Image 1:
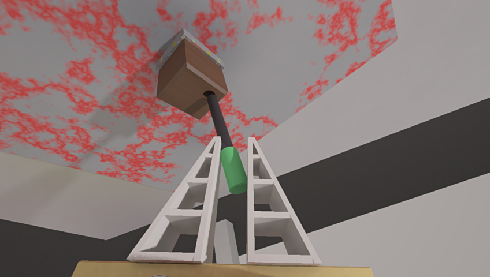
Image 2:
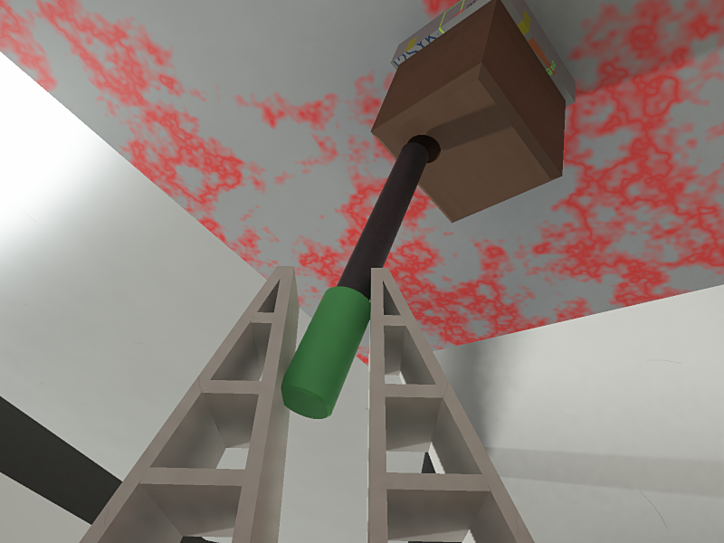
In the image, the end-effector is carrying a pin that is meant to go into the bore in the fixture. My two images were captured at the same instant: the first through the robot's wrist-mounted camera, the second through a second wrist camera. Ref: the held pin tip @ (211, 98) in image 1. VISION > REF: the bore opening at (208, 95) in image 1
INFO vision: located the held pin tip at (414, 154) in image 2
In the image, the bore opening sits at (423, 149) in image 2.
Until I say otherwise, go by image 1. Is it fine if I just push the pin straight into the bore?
No. Tilt the pin's back end 4° left, pivoting on its tip. Shift the pin 2 mm left. Then slide it straight in.
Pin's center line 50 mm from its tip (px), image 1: (229, 154)
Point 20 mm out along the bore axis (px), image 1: (212, 114)
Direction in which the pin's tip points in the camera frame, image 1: [-0.29, -0.73, 0.62]
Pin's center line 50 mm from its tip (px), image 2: (345, 309)
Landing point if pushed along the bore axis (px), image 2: (417, 146)
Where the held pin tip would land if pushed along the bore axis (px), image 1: (211, 95)
